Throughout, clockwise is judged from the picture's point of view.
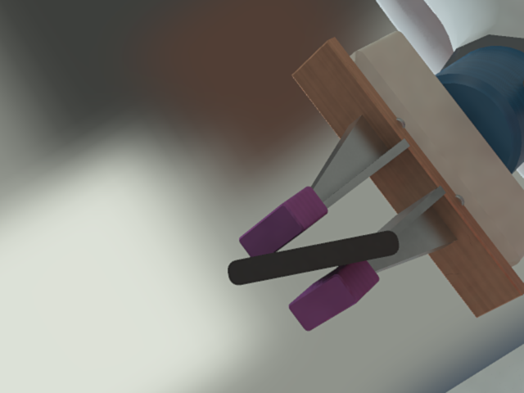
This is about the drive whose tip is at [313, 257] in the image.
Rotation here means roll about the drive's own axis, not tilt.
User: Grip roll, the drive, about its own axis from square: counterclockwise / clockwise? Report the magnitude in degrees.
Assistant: clockwise, 26 degrees
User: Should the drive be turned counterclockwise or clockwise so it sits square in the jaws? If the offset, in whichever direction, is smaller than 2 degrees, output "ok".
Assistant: counterclockwise
